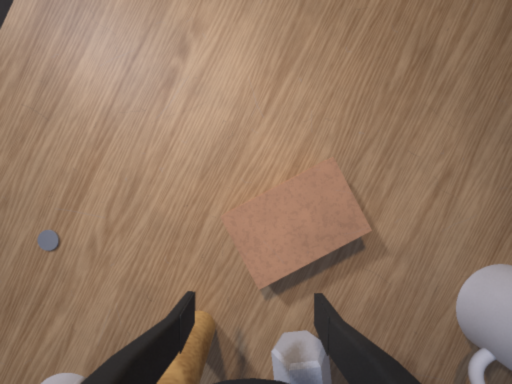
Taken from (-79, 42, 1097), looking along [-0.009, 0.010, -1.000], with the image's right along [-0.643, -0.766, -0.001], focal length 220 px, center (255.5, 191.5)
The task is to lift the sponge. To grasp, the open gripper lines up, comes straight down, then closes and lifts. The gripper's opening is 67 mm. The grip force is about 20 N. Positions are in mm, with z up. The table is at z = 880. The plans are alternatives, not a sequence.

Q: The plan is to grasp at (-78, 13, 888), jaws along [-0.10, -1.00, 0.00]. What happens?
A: A finger hits the sponge on the way in.

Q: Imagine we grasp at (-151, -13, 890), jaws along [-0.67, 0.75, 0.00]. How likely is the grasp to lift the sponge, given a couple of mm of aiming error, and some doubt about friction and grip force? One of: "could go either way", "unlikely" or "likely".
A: unlikely
